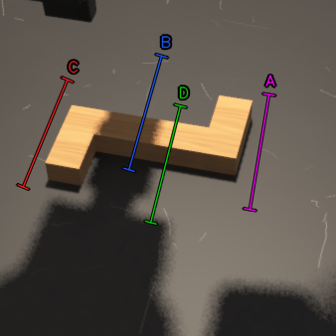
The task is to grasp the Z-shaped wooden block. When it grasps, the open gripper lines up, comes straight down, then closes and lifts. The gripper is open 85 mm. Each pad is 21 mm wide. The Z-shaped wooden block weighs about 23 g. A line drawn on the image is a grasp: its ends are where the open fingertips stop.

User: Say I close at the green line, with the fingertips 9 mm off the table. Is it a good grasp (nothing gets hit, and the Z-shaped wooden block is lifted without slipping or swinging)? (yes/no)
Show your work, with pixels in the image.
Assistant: Open fingertips: [150, 222] and [180, 106]
Way in: clear.
The fingers overlap it by 4 mm from their tips.
Width at the pads: 19 mm
Once gripped, the pads press on it head-on.
Weight: about 23 g
Center of mass: [151, 139], 11 mm horizontally from the middle of where it's gripped
The pads can hold that.
Answer: yes
